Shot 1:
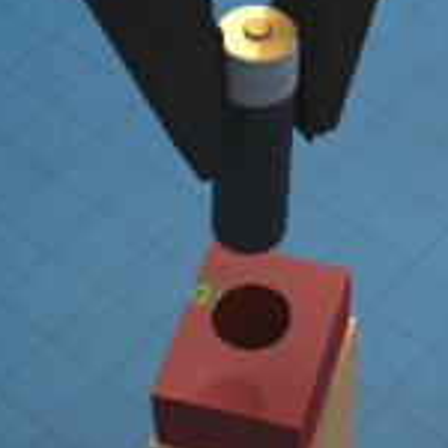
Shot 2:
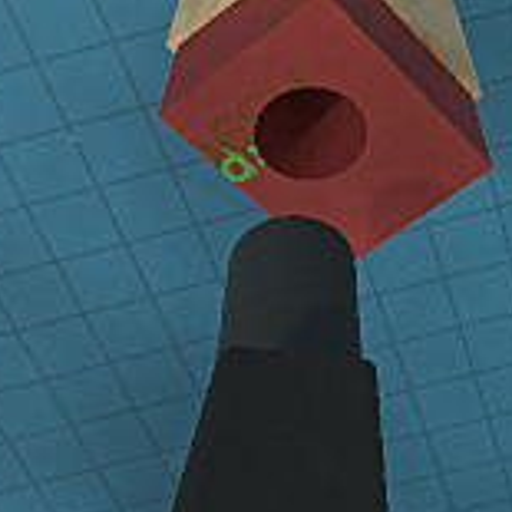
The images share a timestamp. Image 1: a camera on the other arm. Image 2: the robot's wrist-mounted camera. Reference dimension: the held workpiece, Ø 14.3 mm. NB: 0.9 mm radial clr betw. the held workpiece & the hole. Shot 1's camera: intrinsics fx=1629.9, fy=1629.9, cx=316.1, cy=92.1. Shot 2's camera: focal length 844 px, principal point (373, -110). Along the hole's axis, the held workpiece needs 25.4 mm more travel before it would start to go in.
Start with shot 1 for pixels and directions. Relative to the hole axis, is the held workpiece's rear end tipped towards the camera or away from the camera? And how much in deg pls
away, 2 degrees

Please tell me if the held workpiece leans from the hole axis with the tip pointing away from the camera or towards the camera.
towards

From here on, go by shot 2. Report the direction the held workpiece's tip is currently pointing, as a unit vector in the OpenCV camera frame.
[-0.07, -0.30, 0.95]

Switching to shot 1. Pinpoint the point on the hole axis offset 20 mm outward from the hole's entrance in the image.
(248, 255)

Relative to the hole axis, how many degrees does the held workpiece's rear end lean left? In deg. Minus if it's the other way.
-4

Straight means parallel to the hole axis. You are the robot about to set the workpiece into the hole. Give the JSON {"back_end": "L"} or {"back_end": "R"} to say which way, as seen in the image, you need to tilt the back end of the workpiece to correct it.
{"back_end": "L"}

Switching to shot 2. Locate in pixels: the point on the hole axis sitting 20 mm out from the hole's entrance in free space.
(309, 240)

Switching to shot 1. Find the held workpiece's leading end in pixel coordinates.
(248, 227)

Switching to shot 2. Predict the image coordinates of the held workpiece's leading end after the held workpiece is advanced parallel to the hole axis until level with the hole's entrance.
(296, 125)

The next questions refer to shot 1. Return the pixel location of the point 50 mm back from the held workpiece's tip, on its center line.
(257, 32)

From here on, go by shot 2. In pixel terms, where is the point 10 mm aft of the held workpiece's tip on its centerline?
(290, 336)

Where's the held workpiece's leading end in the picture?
(292, 266)

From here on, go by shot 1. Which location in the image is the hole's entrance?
(251, 316)

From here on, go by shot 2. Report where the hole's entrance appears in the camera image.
(310, 134)

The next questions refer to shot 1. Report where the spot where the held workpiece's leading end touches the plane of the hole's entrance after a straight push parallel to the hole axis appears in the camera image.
(252, 306)

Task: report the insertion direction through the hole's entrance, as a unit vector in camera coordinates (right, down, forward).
[0.00, 0.68, 0.73]

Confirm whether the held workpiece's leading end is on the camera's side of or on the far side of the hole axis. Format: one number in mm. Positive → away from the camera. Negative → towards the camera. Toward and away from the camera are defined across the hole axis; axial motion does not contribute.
2.5

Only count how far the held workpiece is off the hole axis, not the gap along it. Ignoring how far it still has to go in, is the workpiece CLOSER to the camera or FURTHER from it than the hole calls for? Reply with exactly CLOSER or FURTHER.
FURTHER
